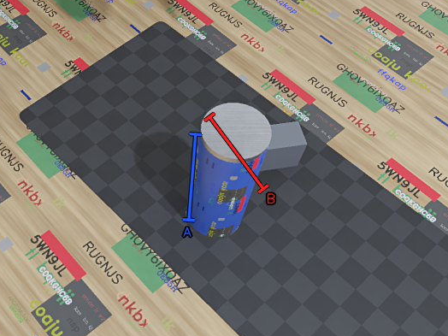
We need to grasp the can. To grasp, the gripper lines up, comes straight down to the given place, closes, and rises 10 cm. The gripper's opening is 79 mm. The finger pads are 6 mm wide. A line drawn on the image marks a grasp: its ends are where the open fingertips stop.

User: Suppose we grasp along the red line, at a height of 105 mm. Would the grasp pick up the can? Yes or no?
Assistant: Yes
